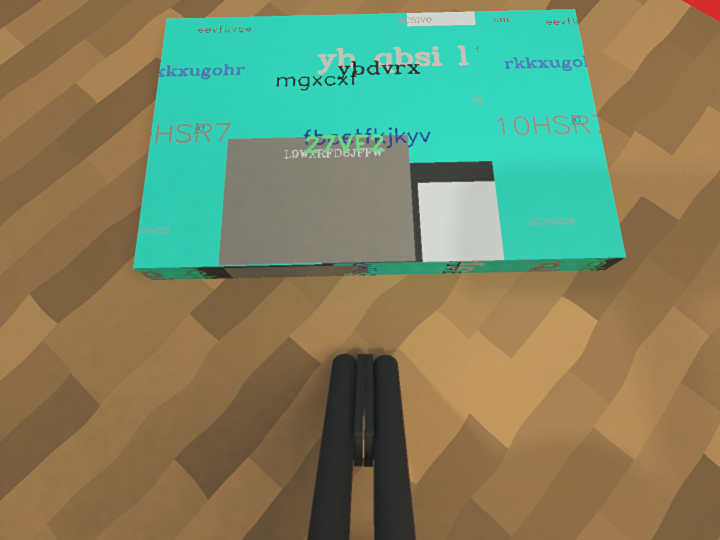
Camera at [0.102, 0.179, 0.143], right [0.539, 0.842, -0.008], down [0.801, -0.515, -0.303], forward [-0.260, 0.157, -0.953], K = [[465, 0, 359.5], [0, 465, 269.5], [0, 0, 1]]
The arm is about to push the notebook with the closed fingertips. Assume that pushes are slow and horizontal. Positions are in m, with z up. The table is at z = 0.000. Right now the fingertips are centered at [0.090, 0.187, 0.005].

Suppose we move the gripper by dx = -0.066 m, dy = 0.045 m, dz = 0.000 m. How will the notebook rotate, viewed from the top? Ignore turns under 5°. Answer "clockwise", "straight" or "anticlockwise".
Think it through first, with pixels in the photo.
The push goes from [365, 367] to [370, 133].
In the photo, it goes mostly up.
The center of mass is at [374, 137].
The push's line passes through the center of mass.
Pushing up, through the center of mass, slides it with almost no turn.
Answer: straight
